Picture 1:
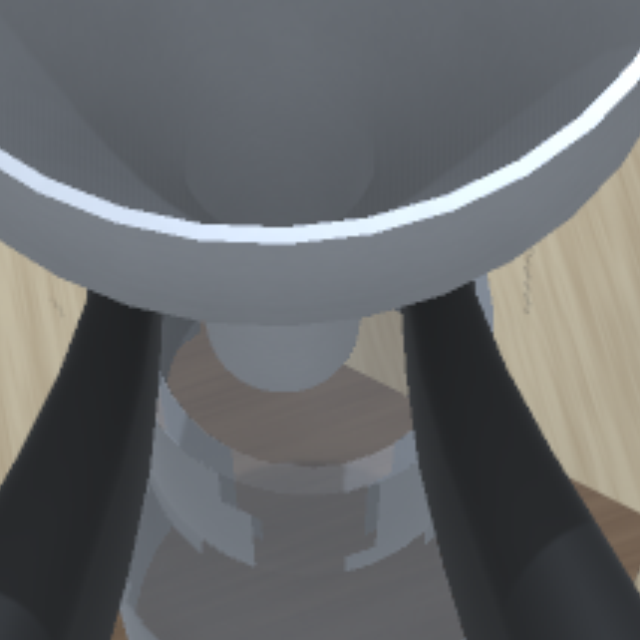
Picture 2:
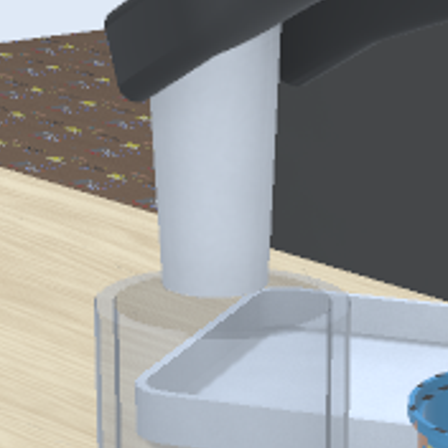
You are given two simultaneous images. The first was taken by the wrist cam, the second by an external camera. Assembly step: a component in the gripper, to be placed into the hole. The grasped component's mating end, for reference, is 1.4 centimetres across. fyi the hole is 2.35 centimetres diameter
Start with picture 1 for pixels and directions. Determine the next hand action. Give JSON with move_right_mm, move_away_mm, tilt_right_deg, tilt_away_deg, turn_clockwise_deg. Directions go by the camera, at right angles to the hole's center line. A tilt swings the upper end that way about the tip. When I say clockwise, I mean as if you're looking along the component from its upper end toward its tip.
{"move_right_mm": 1.8, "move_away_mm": 1.5, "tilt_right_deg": 0, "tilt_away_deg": 0, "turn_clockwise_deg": 0}
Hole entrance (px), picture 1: (307, 312)
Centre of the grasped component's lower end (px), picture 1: (283, 319)
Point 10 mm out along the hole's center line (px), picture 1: (306, 261)
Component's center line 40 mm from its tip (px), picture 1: (275, 66)
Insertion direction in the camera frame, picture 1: [0.02, 0.50, 0.86]
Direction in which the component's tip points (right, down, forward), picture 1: [0.02, 0.51, 0.86]
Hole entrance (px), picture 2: (223, 300)
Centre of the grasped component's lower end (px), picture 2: (215, 283)
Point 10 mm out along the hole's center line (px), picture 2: (223, 211)
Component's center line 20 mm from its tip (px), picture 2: (213, 97)
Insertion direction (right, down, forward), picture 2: [-0.03, 0.94, 0.35]
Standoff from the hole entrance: 3 mm
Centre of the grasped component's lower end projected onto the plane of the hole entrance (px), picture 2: (215, 306)
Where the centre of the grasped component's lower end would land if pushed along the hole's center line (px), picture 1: (283, 331)
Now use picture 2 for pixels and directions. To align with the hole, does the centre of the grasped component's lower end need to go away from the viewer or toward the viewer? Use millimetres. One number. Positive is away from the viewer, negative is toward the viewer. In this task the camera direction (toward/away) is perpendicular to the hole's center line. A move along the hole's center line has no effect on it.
2
